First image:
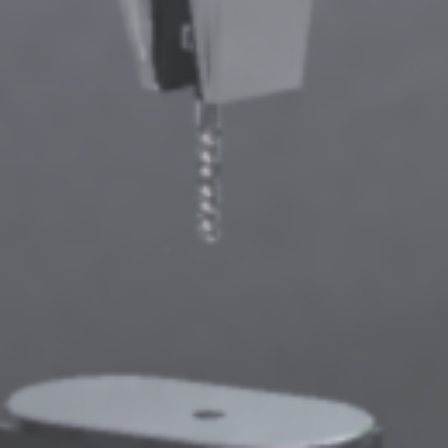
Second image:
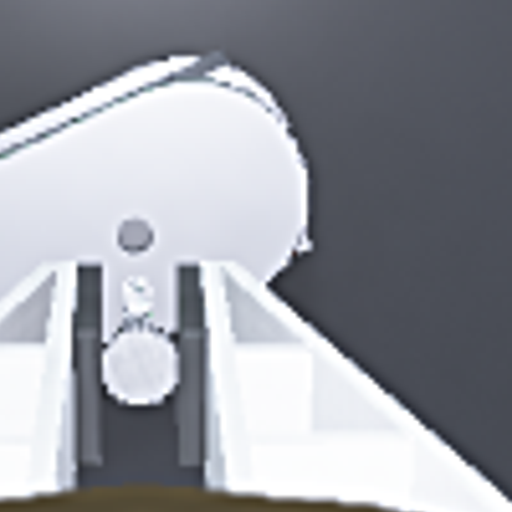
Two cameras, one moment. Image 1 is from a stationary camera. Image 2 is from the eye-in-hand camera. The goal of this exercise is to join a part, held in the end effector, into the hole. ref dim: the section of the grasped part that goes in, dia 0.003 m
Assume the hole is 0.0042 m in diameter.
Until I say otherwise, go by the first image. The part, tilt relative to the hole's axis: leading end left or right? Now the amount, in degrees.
0°
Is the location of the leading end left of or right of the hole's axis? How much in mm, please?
Left, 0.2 mm
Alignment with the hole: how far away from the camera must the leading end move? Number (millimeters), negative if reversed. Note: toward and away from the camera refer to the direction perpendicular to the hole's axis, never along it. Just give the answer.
+0.2
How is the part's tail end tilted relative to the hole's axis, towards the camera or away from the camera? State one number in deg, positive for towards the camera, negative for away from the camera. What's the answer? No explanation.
0
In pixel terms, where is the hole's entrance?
[208, 414]
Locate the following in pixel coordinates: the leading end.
[207, 239]
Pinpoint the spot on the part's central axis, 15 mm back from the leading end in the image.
[208, 122]
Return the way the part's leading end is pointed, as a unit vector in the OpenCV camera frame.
[-0.02, 0.99, 0.10]
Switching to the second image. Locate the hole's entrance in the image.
[134, 235]
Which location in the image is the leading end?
[135, 288]
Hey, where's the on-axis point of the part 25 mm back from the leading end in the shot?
[139, 360]
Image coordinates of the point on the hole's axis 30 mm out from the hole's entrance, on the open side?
[136, 305]
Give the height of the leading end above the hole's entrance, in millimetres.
22.5 mm
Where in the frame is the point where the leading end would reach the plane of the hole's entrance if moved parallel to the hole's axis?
[134, 238]
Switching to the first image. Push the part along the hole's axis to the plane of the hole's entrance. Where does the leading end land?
[206, 415]
